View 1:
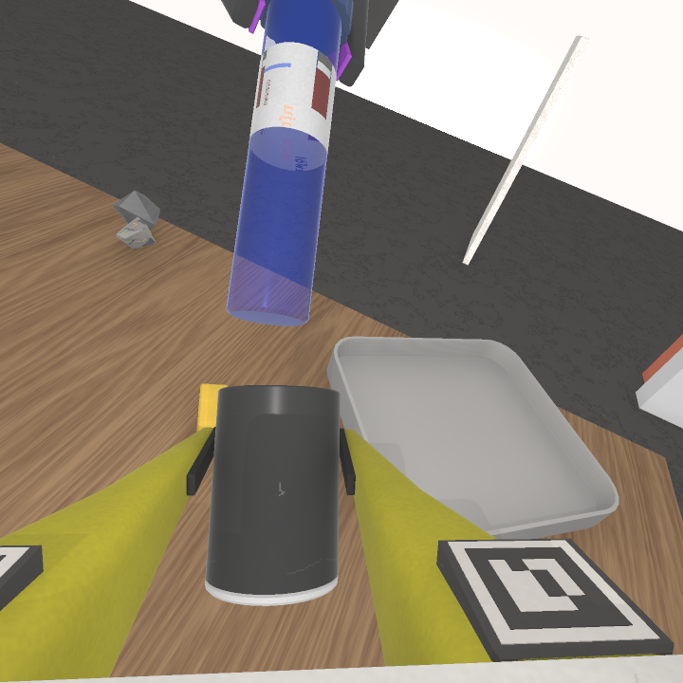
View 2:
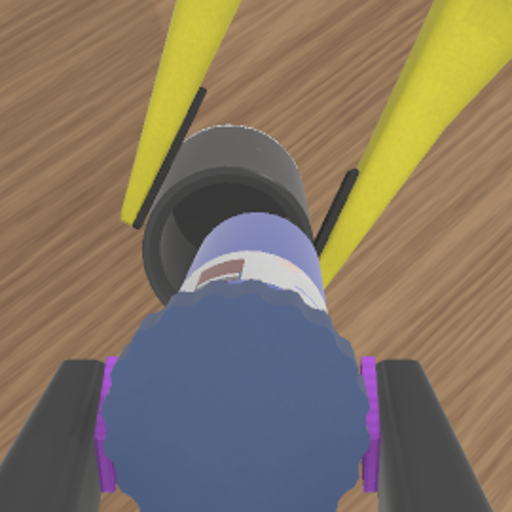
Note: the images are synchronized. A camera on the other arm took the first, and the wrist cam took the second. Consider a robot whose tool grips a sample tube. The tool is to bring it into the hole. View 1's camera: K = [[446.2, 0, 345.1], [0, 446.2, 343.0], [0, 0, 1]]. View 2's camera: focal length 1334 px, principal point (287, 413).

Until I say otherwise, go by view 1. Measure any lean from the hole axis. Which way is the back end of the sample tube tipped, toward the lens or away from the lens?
Toward the lens
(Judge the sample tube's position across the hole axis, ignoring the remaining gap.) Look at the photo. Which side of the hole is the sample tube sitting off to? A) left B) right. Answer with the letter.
A
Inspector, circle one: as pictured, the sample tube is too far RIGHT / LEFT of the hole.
Left
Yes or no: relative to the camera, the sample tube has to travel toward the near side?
No
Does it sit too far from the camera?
No.
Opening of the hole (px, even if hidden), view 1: (280, 391)
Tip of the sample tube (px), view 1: (267, 319)
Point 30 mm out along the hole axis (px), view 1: (284, 288)
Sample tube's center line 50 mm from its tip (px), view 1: (288, 151)
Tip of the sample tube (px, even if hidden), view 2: (257, 275)
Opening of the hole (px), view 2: (228, 252)
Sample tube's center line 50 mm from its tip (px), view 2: (249, 330)
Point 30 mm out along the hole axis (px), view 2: (226, 297)
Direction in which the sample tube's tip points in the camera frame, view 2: [0.00, -0.26, 0.97]
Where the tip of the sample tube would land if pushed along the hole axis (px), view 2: (256, 247)
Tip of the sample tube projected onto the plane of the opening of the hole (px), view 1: (264, 390)
